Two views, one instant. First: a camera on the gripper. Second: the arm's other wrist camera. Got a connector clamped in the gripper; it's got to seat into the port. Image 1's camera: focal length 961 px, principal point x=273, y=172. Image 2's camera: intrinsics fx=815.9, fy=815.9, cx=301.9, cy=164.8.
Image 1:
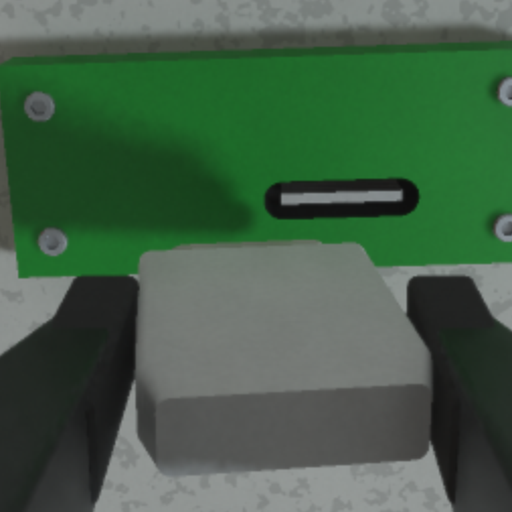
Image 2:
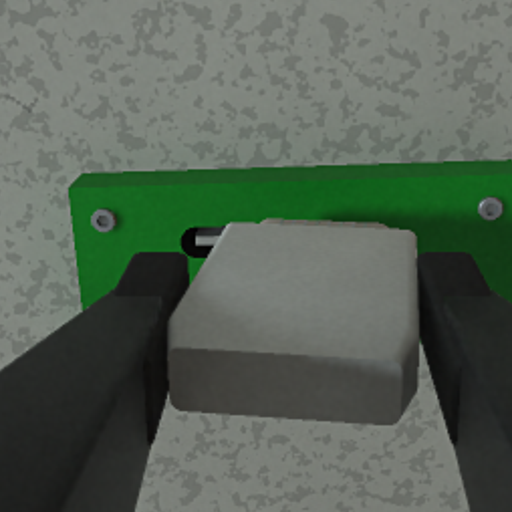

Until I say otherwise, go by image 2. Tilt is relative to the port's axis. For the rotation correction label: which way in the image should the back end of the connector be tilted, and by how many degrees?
Right, 7.0°
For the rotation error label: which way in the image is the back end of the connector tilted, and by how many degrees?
Left, 7.0°
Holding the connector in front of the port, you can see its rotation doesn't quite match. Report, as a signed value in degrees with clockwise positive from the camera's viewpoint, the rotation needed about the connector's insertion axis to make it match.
-1.9 degrees
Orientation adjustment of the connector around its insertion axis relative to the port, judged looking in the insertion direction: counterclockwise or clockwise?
counterclockwise
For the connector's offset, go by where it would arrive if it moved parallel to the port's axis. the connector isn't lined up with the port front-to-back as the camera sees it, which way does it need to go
back, away from the camera
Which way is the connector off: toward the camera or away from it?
Toward the camera, 5.8 mm.
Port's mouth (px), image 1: x=341, y=198
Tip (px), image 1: x=247, y=259
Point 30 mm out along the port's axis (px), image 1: x=360, y=277
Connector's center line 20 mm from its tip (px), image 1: x=265, y=321
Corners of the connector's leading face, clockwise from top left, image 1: x=166, y=244, x=326, y=238, x=326, y=273, x=167, y=280
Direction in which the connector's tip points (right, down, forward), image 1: [-0.12, -0.25, 0.96]
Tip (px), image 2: x=324, y=235
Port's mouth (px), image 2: x=245, y=241
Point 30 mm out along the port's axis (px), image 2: x=229, y=324
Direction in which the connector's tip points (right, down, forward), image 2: [0.12, -0.27, 0.95]
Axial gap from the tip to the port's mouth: 10.5 mm
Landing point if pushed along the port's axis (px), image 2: x=322, y=212
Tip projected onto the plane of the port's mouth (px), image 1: x=249, y=233
